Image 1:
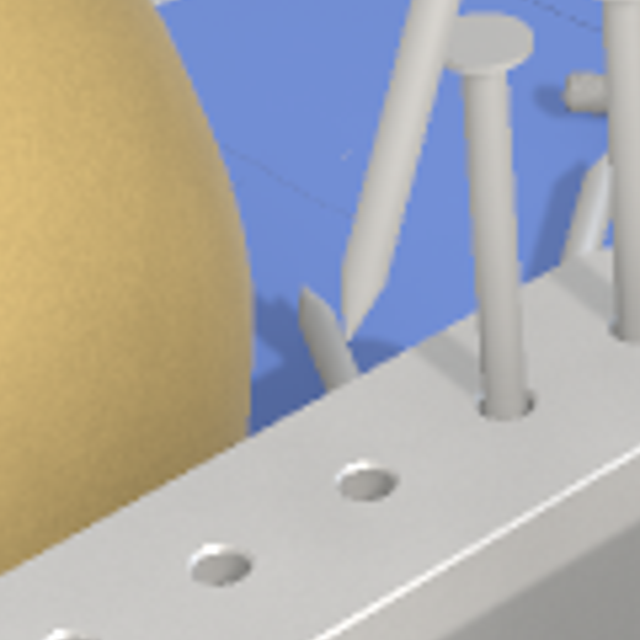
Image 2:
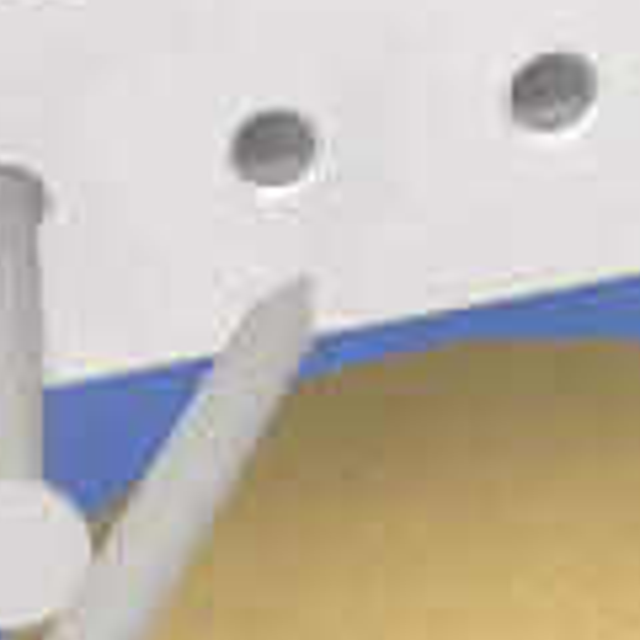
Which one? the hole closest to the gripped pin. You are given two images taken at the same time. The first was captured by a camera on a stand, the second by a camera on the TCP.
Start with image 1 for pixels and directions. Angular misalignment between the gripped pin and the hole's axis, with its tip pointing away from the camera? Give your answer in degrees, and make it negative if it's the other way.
-9

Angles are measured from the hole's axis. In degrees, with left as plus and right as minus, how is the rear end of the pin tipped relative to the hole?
-18°

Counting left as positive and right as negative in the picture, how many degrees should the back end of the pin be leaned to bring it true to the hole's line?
18°
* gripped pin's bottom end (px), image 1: [347, 338]
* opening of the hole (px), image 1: [366, 481]
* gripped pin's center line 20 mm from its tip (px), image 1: [392, 164]
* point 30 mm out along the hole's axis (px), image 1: [345, 246]
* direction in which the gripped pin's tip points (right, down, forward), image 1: [-0.27, 0.87, 0.42]
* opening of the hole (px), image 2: [275, 154]
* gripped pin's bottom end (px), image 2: [307, 279]
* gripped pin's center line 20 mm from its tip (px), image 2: [220, 428]
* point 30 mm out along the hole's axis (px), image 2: [310, 364]
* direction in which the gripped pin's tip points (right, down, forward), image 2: [0.35, -0.62, 0.70]
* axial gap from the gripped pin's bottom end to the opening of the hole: 19 mm
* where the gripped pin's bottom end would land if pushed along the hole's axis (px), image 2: [285, 154]
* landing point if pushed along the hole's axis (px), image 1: [360, 483]
